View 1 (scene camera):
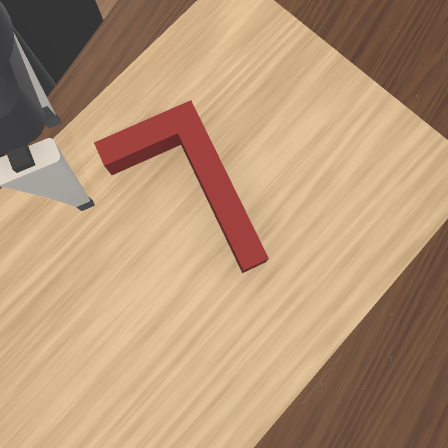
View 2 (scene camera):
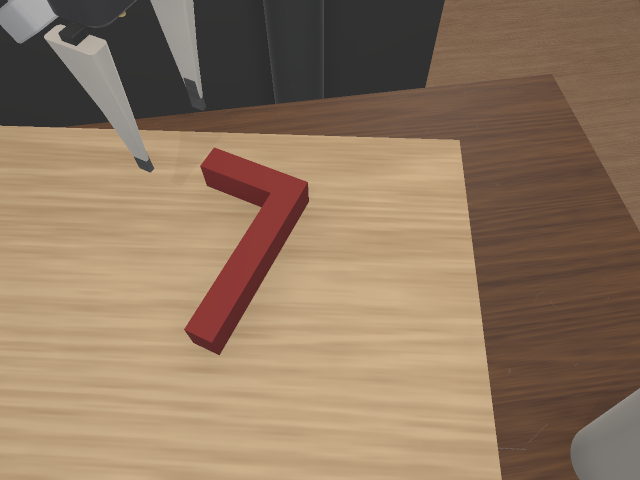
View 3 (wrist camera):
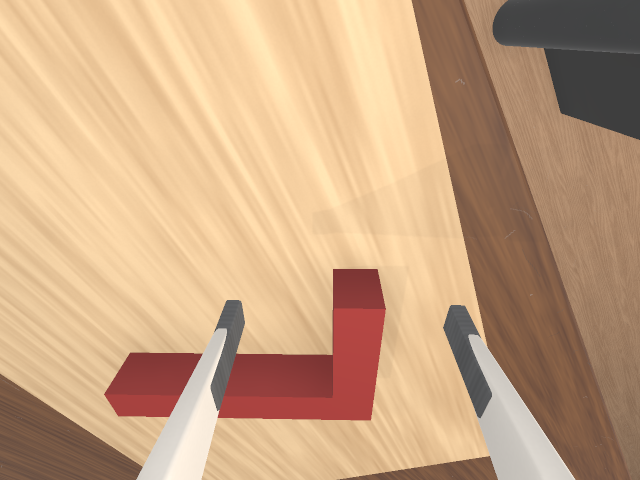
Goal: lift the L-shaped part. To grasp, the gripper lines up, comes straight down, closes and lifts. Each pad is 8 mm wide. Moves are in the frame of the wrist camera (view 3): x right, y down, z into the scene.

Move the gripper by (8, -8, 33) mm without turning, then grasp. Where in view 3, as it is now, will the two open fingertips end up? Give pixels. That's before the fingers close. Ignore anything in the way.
(278, 276) and (434, 280)

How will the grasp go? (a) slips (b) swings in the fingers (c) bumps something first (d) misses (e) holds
d
